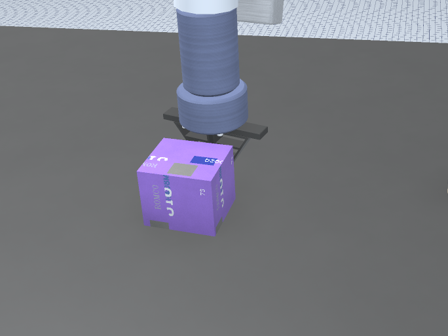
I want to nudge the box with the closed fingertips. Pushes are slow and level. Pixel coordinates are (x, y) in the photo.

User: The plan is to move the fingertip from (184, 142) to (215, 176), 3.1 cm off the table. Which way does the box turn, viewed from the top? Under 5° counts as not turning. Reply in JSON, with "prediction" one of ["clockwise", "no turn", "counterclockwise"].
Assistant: {"prediction": "clockwise"}
